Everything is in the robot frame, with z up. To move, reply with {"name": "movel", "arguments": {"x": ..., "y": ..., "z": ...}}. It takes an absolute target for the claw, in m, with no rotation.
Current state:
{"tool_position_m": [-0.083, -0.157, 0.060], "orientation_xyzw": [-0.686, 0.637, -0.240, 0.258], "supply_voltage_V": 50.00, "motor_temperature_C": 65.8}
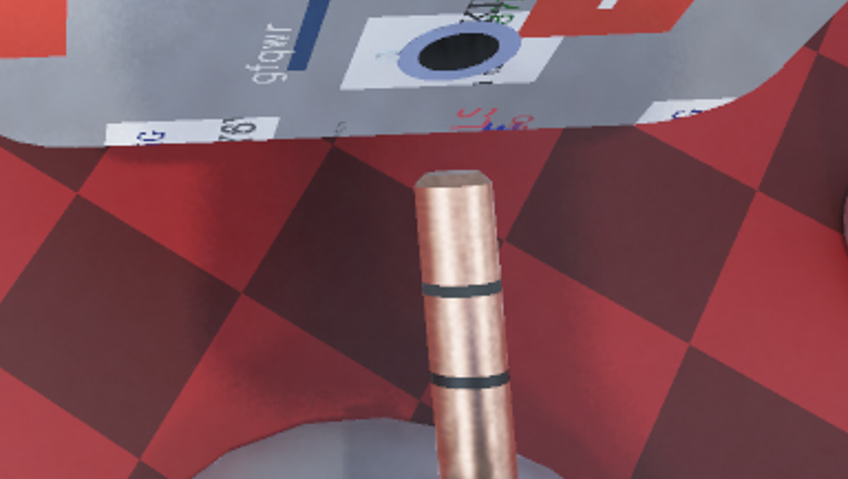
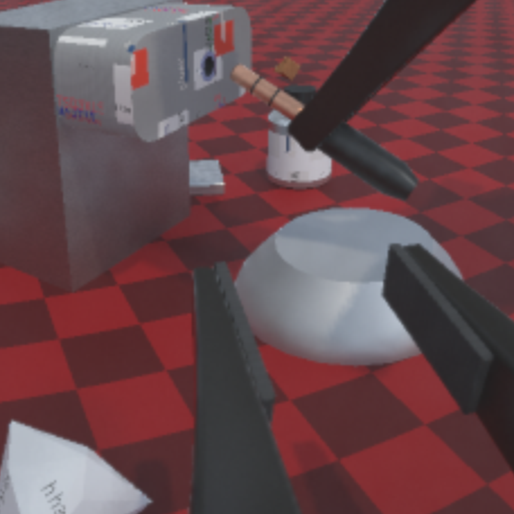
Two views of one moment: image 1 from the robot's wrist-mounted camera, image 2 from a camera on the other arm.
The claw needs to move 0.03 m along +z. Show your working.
Now at [-0.083, -0.157, 0.060]
Move by [0.000, 0.000, 0.030]
x: -0.083 + 0.000 = -0.083
y: -0.157 + 0.000 = -0.157
z: 0.060 + 0.030 = 0.090
Final answer: {"name": "movel", "arguments": {"x": -0.083, "y": -0.157, "z": 0.090}}
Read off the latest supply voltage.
50.00 V
